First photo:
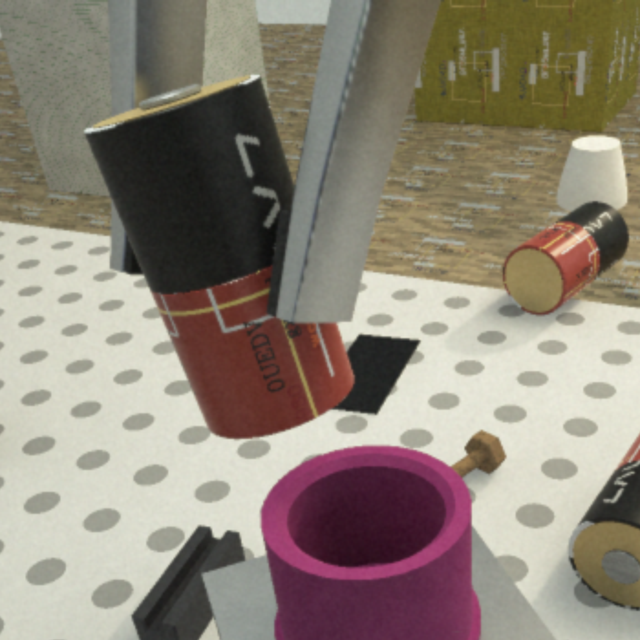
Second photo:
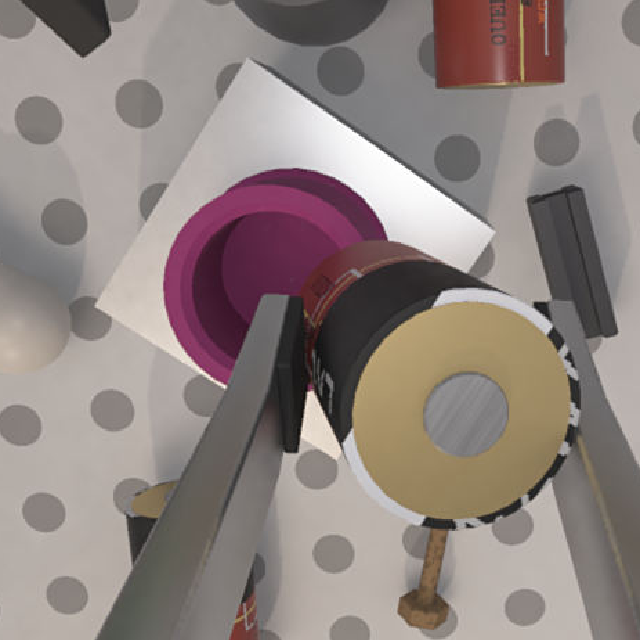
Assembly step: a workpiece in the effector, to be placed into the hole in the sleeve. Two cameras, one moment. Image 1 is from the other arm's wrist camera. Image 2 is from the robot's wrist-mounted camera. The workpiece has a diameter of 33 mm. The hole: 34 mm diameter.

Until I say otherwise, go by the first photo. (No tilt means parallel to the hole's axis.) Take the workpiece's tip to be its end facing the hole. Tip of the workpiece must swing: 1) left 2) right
1
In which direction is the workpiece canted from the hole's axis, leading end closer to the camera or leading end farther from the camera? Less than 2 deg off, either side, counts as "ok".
closer
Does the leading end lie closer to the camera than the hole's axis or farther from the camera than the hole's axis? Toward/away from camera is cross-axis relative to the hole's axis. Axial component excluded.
farther
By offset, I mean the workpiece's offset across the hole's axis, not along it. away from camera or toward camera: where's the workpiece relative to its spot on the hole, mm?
away from camera, 18 mm
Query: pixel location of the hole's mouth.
[365, 506]
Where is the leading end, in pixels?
[280, 401]
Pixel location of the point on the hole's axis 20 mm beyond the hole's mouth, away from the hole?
[357, 427]
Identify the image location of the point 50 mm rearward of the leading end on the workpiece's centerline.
[194, 163]
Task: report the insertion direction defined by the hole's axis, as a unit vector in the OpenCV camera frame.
[0.07, 0.78, 0.62]
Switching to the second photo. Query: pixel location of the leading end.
[377, 326]
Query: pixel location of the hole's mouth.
[271, 294]
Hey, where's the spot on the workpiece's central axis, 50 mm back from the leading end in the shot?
[443, 392]
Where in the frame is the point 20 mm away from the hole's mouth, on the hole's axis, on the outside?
[254, 312]
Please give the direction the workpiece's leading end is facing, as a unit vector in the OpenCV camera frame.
[-0.25, -0.23, 0.94]
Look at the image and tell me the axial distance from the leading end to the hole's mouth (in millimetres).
17 mm
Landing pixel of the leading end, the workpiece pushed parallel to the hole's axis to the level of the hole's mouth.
[381, 309]
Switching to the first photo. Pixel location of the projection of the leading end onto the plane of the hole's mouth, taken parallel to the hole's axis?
[291, 466]
